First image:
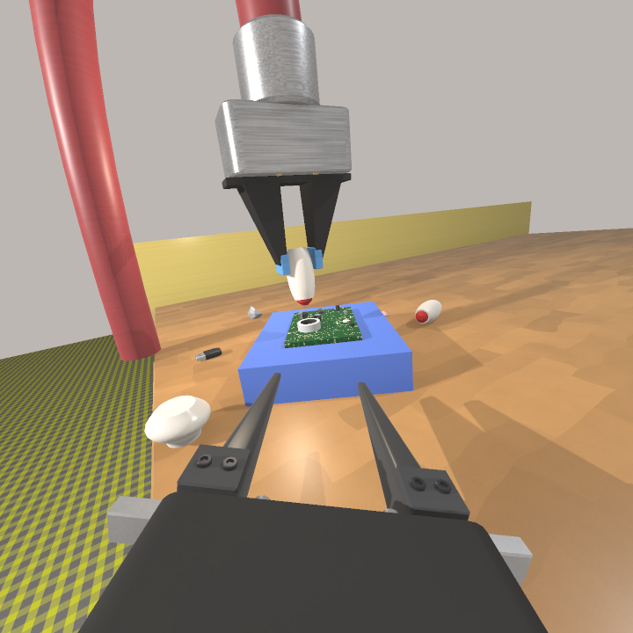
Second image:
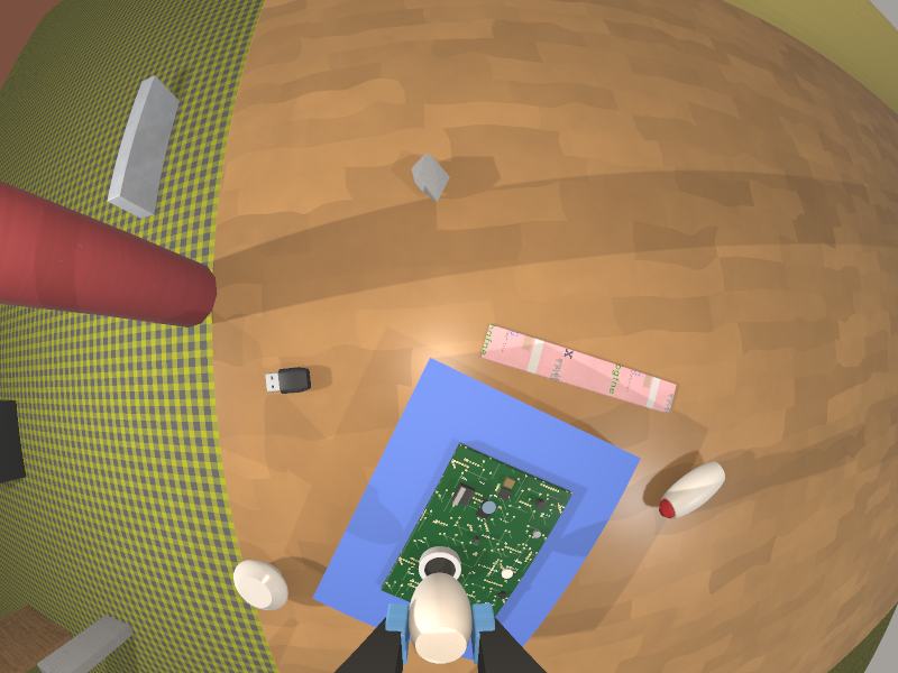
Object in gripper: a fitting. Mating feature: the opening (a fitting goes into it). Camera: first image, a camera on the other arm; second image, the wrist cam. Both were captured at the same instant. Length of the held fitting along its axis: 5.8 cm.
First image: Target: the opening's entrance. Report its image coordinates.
(308, 321)
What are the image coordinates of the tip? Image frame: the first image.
(305, 304)
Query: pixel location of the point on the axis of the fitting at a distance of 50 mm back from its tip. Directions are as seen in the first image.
(297, 256)
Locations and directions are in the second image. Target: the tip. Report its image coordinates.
(439, 583)
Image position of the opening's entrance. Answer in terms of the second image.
(440, 570)
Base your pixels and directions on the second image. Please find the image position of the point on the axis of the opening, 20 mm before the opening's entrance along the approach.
(439, 588)
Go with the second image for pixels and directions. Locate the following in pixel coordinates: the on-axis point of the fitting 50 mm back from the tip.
(440, 635)
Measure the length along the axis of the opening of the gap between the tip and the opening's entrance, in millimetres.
18.0 mm
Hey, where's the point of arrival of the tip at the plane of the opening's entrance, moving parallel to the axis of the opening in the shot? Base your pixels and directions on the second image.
(439, 566)
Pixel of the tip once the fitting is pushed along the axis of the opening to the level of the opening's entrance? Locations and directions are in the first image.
(307, 321)
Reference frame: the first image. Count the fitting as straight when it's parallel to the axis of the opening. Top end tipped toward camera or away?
away
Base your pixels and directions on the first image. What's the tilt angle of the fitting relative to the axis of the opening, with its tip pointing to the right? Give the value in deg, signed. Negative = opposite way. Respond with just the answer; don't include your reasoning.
+1
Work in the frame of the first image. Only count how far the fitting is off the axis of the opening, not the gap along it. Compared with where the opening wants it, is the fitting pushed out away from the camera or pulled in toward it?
Pushed out
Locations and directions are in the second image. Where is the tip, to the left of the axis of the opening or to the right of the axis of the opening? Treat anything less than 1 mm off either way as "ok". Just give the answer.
ok
